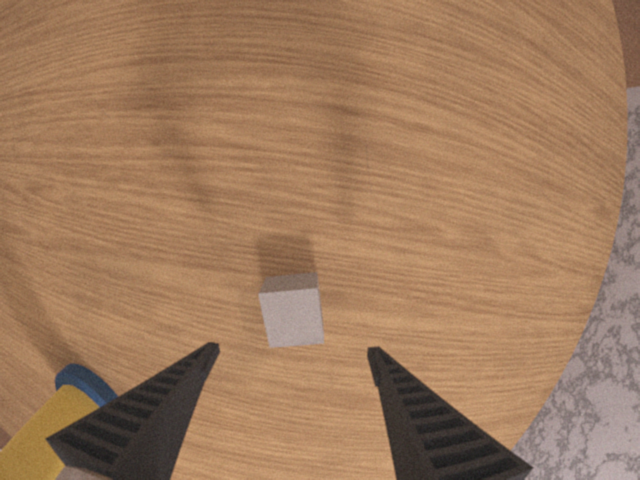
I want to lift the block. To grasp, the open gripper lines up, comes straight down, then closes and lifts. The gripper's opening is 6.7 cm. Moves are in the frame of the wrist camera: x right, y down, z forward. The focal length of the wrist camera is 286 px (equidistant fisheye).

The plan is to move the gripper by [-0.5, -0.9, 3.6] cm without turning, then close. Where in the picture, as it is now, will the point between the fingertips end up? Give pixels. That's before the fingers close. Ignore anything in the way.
[289, 311]

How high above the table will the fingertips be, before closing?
1.5 cm

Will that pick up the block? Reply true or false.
true
